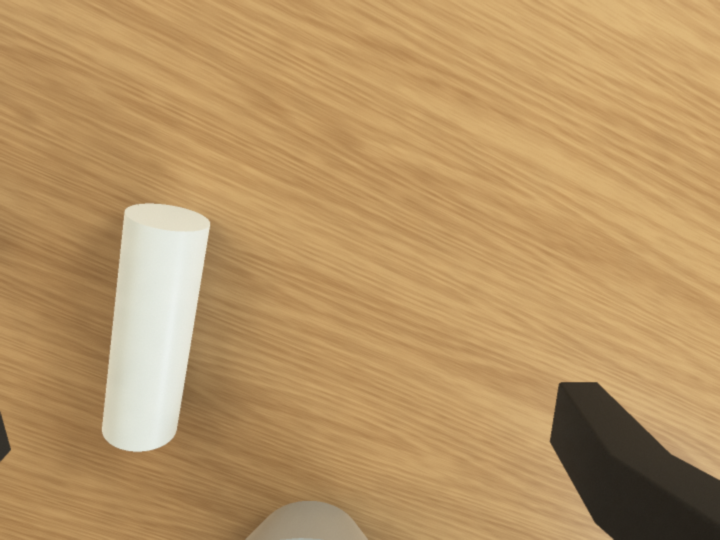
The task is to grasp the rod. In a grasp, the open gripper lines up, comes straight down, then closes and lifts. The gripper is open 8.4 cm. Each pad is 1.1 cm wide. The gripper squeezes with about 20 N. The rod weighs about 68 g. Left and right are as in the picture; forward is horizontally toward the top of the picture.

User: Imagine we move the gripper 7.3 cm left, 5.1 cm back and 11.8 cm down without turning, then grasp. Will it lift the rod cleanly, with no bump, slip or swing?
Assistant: No

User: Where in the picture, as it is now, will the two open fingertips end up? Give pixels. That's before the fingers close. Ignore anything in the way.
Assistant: (27, 346) and (244, 344)

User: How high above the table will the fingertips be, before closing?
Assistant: 2.9 cm

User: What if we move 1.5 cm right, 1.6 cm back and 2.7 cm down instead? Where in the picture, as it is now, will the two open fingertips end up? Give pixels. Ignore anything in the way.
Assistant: (171, 403) and (569, 398)

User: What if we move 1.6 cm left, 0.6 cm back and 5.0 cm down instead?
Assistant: (67, 313) and (412, 310)
